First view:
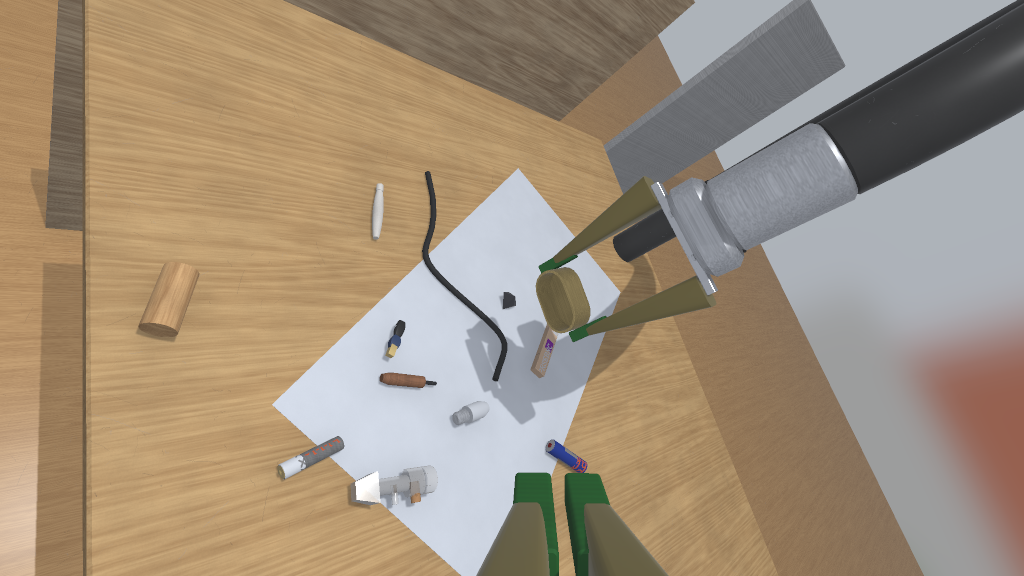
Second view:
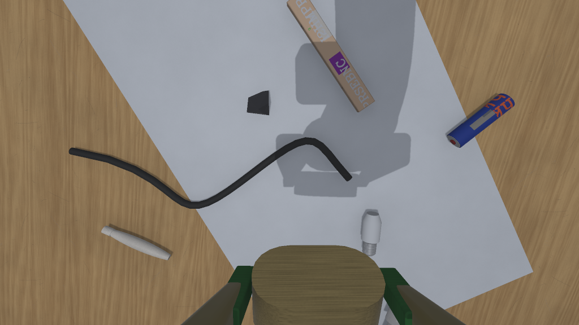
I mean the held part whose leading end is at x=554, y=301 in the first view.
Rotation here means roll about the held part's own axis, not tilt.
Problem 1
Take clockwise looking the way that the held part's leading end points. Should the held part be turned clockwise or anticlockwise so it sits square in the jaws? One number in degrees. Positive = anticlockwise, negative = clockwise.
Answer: -4

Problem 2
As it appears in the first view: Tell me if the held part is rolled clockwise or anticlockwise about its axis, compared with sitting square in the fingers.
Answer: Clockwise

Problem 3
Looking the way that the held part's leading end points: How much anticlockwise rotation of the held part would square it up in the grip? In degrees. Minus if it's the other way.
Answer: -4

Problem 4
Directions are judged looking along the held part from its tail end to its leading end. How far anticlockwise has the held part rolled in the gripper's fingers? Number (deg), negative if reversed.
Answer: 4
